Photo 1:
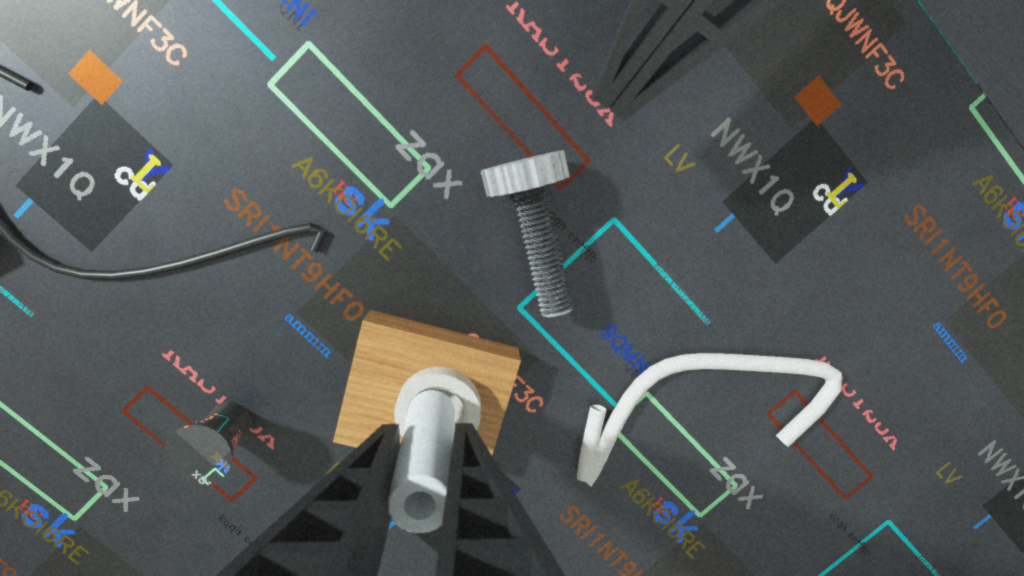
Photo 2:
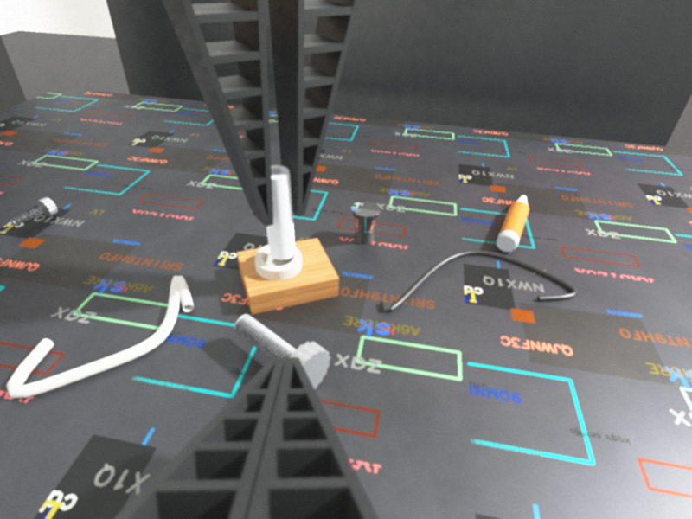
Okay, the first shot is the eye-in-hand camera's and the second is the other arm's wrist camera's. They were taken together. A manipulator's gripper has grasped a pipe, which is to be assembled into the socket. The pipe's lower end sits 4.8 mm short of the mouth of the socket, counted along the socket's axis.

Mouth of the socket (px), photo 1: (437, 415)
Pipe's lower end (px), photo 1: (431, 412)
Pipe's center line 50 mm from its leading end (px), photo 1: (421, 490)
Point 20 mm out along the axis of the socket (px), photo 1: (433, 441)
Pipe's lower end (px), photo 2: (282, 252)
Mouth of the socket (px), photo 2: (278, 256)
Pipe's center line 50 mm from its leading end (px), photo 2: (276, 182)
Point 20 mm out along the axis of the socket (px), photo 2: (276, 230)
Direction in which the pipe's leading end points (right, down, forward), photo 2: [-0.02, 0.78, 0.62]
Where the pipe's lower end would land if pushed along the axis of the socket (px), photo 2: (282, 258)
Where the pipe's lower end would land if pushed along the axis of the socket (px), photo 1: (432, 406)
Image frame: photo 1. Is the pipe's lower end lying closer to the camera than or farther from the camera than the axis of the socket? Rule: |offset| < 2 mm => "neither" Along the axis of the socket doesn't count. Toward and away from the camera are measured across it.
Closer
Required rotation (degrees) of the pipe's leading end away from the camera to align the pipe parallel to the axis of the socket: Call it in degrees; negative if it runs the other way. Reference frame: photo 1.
-0.8
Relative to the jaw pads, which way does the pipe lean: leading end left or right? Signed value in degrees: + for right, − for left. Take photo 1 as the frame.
-2.1
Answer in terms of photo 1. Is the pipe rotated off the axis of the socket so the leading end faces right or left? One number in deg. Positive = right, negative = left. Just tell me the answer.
-1.4
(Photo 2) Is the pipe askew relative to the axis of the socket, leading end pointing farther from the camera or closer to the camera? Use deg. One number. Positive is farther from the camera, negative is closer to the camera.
1.1
